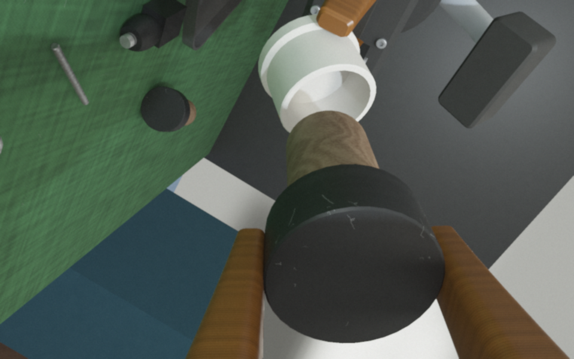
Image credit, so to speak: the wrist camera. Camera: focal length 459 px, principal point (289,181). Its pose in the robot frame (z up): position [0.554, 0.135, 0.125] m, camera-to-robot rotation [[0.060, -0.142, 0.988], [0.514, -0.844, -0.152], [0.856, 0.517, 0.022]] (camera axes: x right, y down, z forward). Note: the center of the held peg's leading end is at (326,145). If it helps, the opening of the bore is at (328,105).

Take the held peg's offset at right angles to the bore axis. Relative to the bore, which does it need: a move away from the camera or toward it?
toward
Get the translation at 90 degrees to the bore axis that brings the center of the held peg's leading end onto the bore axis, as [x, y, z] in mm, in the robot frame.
[-3.0, 6.2, 1.2]
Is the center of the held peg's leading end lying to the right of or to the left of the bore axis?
left
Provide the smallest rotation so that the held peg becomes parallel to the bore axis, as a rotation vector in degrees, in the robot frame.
[-4, 24, 13]
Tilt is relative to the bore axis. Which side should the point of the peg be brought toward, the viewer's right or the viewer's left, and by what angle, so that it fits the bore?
The viewer's left, 5°
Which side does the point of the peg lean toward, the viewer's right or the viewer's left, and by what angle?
The viewer's right, 5°
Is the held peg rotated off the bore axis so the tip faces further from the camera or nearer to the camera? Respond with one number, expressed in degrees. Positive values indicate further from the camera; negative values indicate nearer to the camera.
28
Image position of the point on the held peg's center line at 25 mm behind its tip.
(334,188)
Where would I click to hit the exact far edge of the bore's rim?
(339,130)
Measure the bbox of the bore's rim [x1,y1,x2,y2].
[286, 70, 370, 135]
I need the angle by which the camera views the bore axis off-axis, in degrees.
50
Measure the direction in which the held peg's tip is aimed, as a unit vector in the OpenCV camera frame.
[-0.02, -0.51, 0.86]
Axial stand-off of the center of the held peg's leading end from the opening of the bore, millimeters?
11.0 mm
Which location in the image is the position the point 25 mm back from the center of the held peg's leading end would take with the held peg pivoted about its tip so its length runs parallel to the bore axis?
(355,212)
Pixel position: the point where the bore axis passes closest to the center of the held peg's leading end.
(340,130)
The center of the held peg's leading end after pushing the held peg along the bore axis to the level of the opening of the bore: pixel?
(315,120)
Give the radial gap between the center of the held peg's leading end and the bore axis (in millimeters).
7.0
